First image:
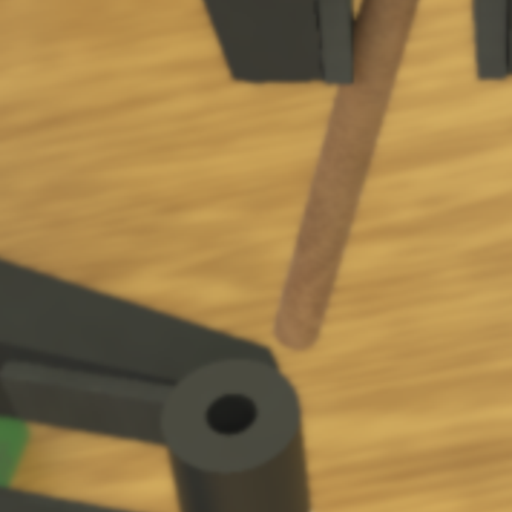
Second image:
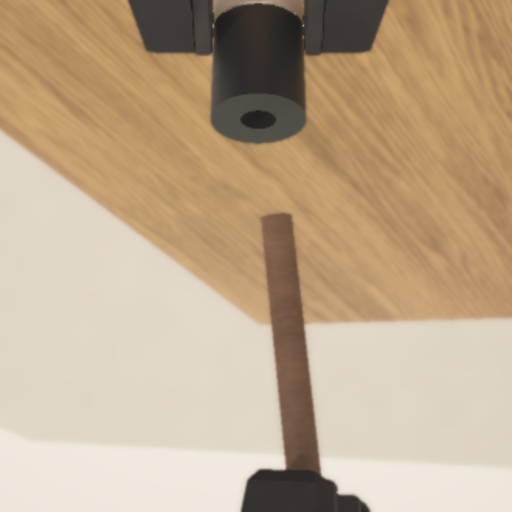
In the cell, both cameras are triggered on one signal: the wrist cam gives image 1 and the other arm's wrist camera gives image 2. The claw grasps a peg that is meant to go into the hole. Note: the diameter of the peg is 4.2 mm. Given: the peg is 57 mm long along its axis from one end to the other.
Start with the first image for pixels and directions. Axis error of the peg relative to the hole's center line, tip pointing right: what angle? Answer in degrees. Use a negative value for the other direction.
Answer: -15
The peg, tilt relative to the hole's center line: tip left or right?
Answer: Left
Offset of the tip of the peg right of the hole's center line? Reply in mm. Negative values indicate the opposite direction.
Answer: 7
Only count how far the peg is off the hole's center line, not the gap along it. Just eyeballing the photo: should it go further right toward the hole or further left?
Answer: It should go further left.
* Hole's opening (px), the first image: (231, 414)
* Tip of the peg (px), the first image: (295, 332)
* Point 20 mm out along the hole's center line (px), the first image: (208, 264)
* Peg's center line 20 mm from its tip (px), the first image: (342, 168)
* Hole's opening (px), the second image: (258, 119)
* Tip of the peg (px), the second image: (276, 216)
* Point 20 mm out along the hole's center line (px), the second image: (258, 263)
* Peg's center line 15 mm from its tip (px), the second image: (289, 335)
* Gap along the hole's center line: 11 mm
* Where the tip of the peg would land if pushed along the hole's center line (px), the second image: (275, 143)
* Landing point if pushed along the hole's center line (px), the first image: (304, 411)
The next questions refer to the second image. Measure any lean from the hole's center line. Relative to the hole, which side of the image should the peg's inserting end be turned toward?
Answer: Right
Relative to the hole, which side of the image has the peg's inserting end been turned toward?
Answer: Left
